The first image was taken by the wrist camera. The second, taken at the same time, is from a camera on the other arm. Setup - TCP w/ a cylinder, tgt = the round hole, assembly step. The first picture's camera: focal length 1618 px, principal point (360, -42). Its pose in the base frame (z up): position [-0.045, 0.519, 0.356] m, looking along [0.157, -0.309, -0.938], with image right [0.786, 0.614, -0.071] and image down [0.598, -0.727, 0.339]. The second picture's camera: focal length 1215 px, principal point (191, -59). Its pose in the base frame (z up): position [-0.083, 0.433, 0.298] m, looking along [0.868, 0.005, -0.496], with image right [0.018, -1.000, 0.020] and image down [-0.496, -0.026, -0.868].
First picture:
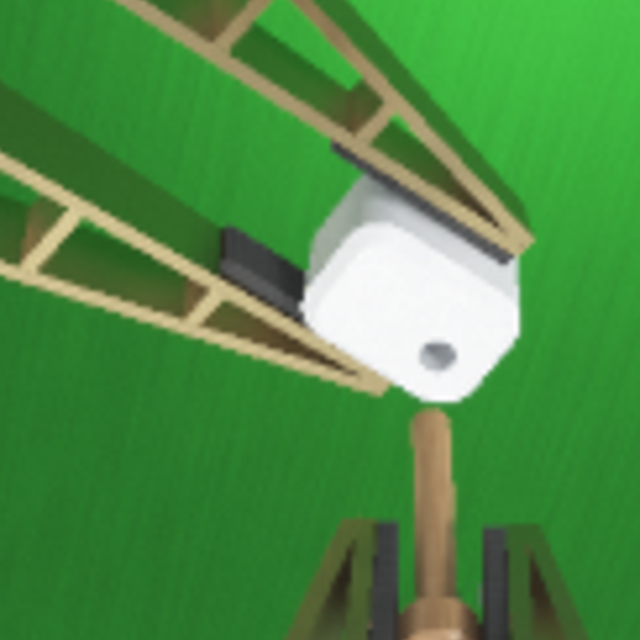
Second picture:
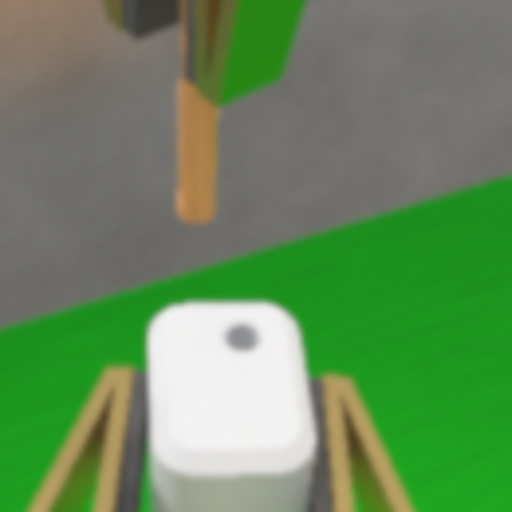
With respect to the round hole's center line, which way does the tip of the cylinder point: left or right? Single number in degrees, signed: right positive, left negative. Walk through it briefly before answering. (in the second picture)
Tip at (196, 211)
10 mm back along its center line: (198, 136)
If it were straight, that would be at (198, 139)
The difference has a component of 0.3 px left
At about 9.37 px/mm, that's 0.3 / 9.37 = 0.0 mm
Its tail end leans asin(0.0 / 10) = 0° that way
Answer: 0
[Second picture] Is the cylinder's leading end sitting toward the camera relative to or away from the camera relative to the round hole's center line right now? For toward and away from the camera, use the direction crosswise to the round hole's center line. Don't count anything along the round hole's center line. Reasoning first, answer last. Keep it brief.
The second picture: tip at (196, 211), round hole at (242, 335)
The first picture: tip at (431, 423), round hole at (437, 358)
Let g be the gap along the axis, d the offset away from the second picture's camera, and s the offset to the right in the second picture
s ≈ -6.1 mm
In the second picture it looks 12.7 mm out along the axis: 0.68 g + 0.73 d + 0.02 s = 12.7
In the first picture it looks -0.5 mm across the axis (right is positive): 0.77 d - 0.64 s = -0.5
Solving: g = 25.0 mm, d = -5.7 mm
Answer: toward
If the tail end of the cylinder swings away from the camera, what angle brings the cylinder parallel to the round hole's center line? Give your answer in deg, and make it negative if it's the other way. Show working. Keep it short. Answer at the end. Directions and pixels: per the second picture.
Tip at (196, 211)
10 mm back along its center line: (198, 136)
If it were straight, that would be at (198, 139)
The difference has a component of 3.0 px away from the camera
At about 5.87 px/mm, that's 3.0 / 5.87 = 0.5 mm
Its tail end leans asin(0.5 / 10) = 3° that way, so its tip points toward the camera
Answer: -3
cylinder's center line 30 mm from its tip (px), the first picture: (438, 632)
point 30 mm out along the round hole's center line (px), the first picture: (433, 518)
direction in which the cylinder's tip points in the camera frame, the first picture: [0.02, -0.38, 0.93]
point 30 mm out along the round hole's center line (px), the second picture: (253, 144)
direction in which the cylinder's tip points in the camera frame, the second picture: [-0.02, 0.90, 0.44]
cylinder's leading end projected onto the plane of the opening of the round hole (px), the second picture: (191, 369)
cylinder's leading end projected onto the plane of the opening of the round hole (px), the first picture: (434, 300)
